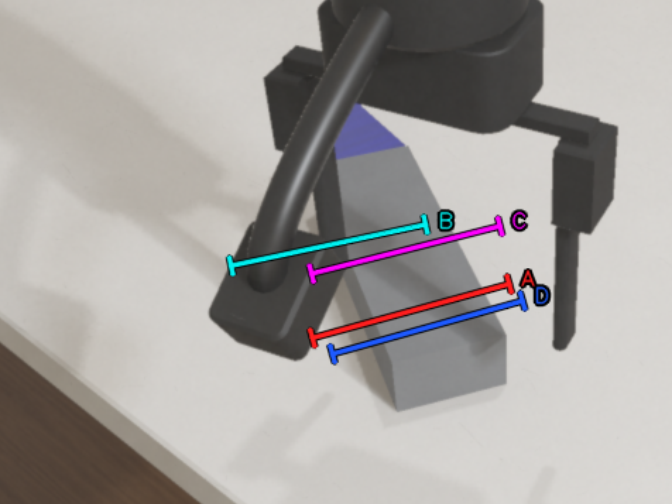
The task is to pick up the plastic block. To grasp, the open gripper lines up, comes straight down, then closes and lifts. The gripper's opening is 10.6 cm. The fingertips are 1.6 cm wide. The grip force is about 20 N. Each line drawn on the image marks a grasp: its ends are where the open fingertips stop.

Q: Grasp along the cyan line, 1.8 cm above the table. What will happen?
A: A finger hits the plastic block on the way in.
